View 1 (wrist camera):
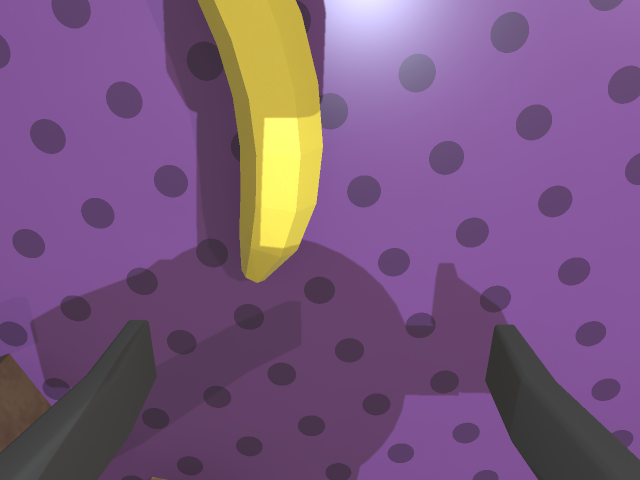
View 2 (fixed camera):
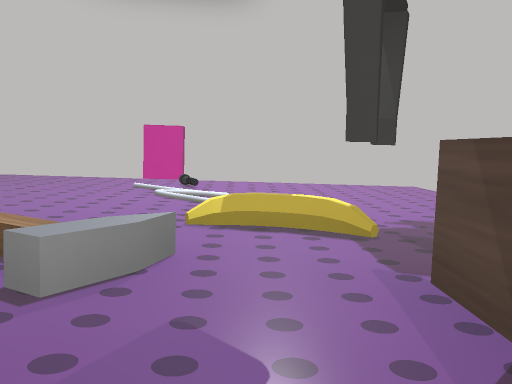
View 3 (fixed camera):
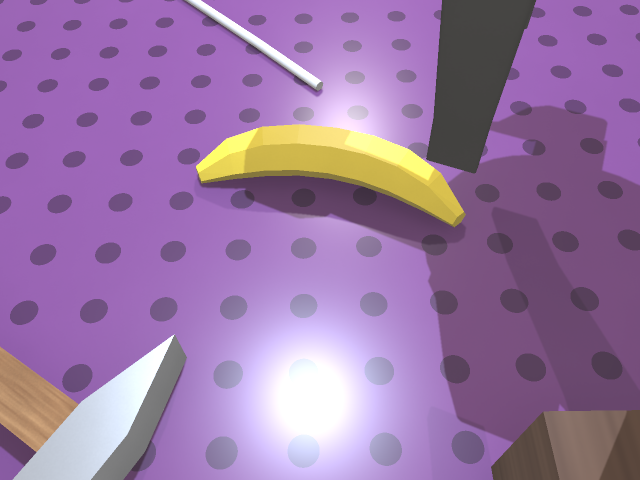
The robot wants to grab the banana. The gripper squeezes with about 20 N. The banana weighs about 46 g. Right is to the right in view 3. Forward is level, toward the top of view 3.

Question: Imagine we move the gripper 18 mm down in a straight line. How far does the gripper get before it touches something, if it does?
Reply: All the way
